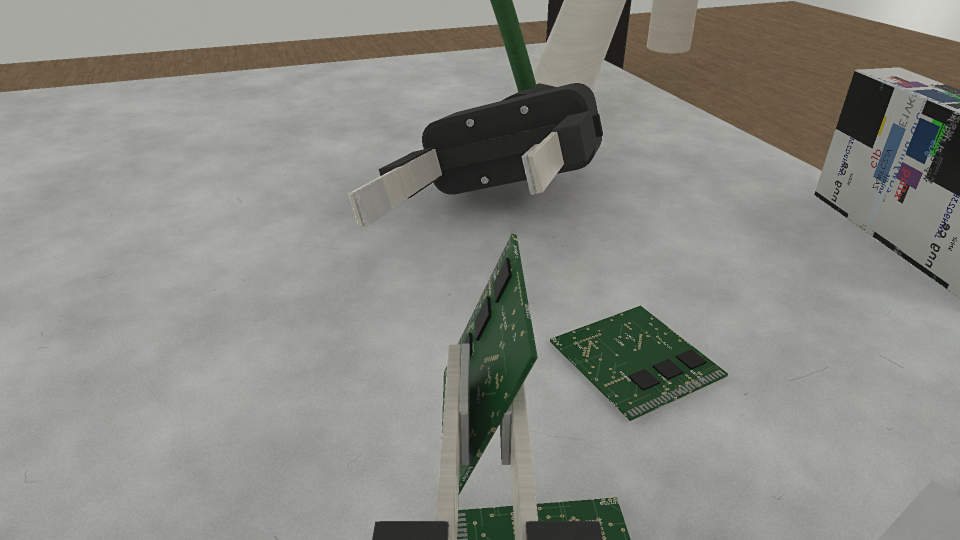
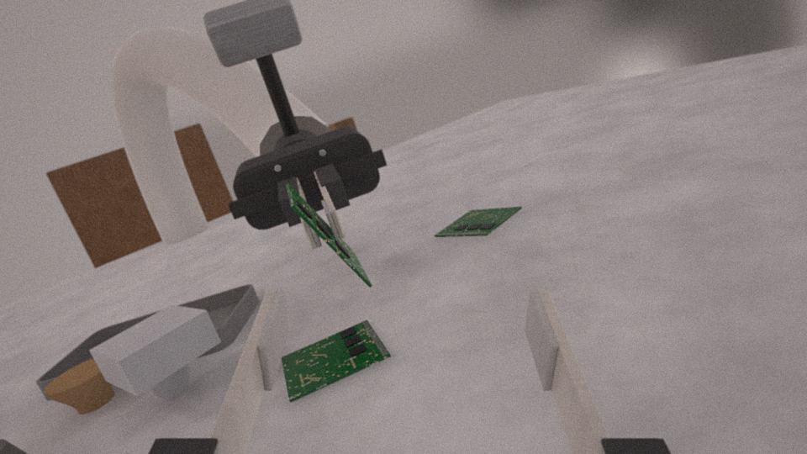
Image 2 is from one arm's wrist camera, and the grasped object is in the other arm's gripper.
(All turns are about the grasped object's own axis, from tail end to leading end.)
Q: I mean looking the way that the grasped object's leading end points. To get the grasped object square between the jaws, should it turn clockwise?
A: no
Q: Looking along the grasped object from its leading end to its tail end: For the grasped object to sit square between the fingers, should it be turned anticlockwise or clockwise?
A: clockwise
